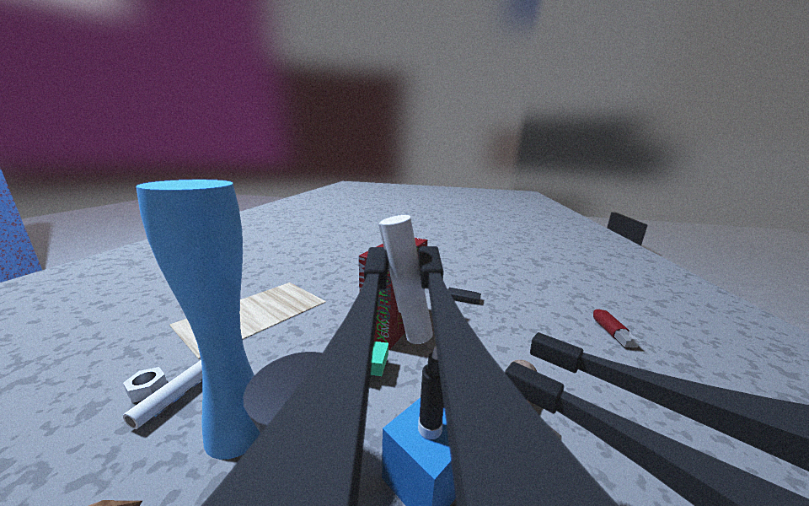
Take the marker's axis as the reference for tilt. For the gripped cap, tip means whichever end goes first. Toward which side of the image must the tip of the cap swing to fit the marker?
Left
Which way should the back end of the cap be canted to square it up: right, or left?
It should be canted right.
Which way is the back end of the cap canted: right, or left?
It's canted left.
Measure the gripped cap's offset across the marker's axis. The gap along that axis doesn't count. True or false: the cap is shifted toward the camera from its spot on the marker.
False
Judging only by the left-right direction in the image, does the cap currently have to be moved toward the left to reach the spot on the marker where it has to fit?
No
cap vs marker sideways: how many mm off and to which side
7.6 mm, left
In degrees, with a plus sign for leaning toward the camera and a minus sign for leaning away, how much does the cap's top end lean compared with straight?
+2°
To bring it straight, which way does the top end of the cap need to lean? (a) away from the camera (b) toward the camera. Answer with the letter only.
a
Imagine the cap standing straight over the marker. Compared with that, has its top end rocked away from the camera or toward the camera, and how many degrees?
Toward the camera, 2 degrees.
